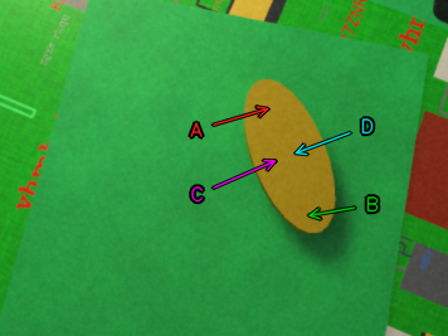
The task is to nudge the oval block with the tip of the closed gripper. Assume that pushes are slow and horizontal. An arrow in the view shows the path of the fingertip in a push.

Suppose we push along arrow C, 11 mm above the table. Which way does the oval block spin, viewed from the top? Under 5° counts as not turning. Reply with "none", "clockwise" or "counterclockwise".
none
